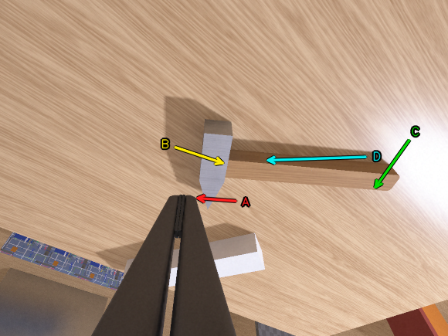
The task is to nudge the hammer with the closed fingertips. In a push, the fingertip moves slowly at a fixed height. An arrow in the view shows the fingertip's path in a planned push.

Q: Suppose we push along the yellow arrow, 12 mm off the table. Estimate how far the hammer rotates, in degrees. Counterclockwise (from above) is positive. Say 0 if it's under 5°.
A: 0
